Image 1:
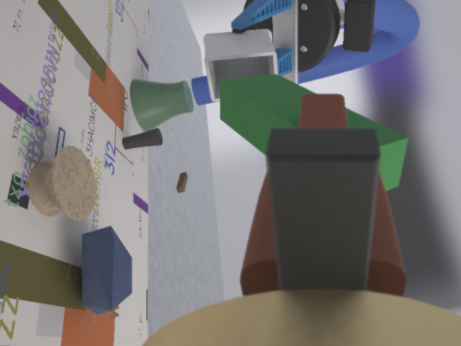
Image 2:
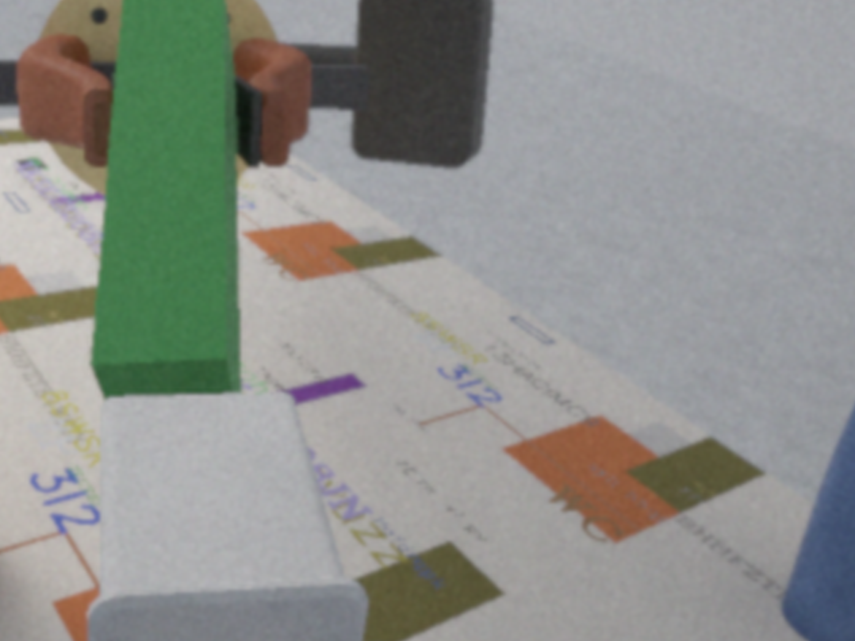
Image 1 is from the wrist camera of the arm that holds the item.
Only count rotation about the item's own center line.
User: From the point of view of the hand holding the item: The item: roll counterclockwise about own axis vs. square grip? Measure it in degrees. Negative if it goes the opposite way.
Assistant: -11

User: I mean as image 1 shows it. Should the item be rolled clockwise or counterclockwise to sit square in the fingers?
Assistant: Counterclockwise

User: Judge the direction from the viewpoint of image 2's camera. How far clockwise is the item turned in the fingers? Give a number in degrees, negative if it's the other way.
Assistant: -11

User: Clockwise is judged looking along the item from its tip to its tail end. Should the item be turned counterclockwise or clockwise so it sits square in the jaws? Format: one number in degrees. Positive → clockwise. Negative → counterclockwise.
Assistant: +11

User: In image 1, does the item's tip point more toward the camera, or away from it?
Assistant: Away
